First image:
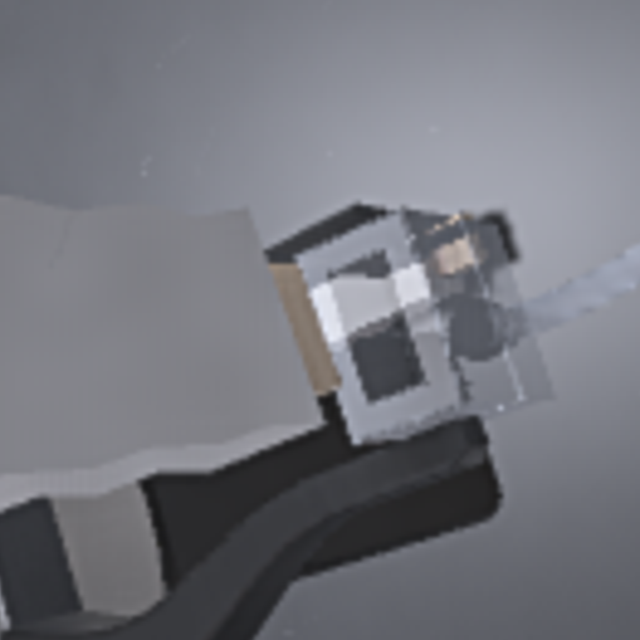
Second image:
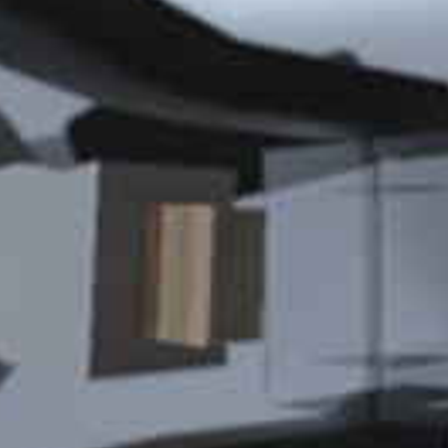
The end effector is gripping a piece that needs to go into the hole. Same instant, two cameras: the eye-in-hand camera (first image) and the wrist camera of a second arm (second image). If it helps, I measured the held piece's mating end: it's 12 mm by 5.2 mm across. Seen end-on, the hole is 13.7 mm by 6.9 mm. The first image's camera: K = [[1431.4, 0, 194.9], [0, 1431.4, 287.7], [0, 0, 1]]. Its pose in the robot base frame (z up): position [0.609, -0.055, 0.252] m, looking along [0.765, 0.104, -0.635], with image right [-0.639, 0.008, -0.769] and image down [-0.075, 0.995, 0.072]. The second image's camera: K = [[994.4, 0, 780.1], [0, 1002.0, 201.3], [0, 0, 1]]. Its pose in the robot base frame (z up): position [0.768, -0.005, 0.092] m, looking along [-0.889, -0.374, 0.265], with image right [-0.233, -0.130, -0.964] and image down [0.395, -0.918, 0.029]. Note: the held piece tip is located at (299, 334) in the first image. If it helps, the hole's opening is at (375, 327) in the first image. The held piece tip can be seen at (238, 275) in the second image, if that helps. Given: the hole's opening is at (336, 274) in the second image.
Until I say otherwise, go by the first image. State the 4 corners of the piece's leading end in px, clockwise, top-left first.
(258, 287), (300, 267), (342, 384), (299, 402)

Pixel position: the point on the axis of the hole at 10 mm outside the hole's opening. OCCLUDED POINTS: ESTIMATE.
(323, 325)

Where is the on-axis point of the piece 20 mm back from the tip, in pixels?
(172, 345)

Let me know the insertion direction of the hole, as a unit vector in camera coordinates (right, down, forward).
[0.58, 0.03, 0.82]

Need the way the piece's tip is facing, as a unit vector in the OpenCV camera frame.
[0.57, -0.02, 0.82]

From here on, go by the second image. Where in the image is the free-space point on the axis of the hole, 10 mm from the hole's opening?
(267, 274)

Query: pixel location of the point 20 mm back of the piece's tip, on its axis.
(121, 265)

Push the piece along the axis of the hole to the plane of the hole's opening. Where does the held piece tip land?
(311, 275)

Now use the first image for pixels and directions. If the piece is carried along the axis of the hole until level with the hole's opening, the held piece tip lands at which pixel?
(355, 335)

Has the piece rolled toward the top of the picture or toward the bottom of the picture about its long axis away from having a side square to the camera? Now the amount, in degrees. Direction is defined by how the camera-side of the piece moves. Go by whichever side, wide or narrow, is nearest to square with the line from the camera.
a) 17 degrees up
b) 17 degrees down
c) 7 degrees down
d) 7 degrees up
a

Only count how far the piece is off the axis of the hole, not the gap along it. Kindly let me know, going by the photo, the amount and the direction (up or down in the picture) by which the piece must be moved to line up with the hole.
Up, 0.8 mm

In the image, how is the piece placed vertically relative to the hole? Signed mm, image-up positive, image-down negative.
-0.8 mm

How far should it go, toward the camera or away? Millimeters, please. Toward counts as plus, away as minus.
+2.1 mm

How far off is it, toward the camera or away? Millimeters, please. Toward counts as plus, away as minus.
-2.1 mm
